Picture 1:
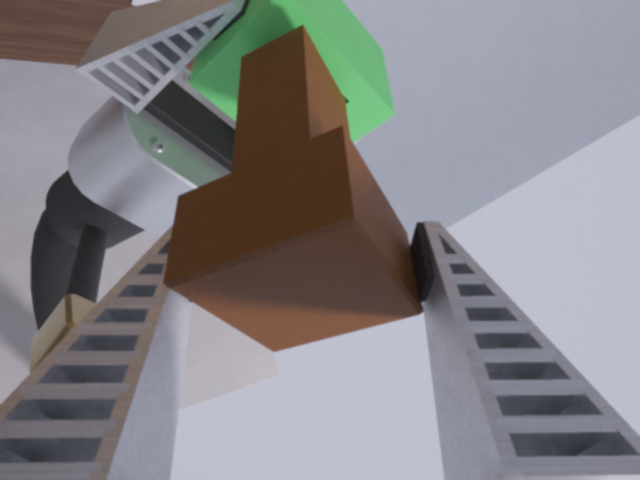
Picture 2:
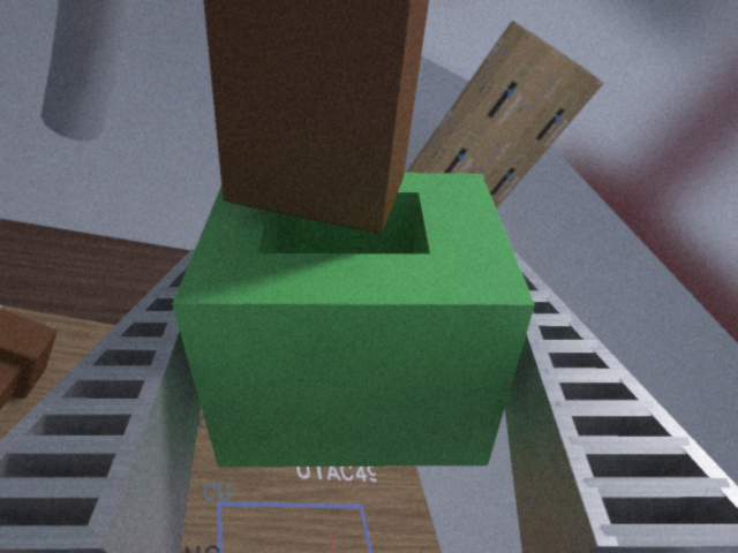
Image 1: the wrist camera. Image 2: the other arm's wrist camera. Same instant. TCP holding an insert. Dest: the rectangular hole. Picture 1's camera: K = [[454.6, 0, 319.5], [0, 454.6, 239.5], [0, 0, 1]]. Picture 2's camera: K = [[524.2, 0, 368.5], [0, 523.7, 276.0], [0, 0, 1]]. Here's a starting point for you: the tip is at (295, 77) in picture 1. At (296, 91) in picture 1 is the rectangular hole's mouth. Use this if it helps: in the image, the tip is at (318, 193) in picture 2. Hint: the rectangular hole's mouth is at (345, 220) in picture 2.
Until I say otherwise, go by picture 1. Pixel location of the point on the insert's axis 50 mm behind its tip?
(300, 188)
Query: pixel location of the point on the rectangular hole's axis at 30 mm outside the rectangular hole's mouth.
(294, 147)
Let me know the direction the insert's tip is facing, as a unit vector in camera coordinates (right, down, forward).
[-0.05, -0.81, 0.59]
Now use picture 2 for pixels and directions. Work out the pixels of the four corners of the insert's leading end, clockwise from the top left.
(270, 160), (396, 184), (376, 233), (232, 203)
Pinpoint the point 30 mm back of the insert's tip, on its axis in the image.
(323, 36)
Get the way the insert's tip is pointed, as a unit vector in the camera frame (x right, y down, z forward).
[-0.09, 0.78, 0.62]
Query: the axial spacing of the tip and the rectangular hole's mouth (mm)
3.1 mm
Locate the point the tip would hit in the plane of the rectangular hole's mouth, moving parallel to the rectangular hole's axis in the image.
(319, 206)
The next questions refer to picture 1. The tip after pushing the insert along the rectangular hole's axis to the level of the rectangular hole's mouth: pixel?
(295, 72)
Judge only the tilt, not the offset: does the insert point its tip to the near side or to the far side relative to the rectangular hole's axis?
near side
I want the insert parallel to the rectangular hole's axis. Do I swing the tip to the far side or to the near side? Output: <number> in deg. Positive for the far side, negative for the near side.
+3
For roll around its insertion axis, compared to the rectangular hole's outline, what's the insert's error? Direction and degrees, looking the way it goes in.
Clockwise 14°
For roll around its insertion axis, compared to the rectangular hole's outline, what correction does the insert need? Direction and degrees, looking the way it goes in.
Counterclockwise 14°
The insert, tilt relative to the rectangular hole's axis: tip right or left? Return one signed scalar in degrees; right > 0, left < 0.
-2
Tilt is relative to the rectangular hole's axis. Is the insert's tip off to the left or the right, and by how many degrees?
The left, 2°
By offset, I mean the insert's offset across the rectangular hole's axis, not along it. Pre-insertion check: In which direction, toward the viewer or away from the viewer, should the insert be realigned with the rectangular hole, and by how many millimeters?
Away from the viewer, 7.5 mm
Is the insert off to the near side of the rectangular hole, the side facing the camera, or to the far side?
near
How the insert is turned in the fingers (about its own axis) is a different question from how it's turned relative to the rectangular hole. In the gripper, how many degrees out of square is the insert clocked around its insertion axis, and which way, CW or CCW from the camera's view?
28° CCW
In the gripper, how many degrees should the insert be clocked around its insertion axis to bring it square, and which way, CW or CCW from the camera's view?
28° CW
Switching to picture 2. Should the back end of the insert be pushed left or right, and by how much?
Left, 4°
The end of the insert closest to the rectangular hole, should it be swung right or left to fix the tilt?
It should be swung right.
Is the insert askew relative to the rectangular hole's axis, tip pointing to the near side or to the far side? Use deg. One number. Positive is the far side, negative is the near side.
+1
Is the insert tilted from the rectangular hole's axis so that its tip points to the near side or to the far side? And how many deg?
far side, 1 degree
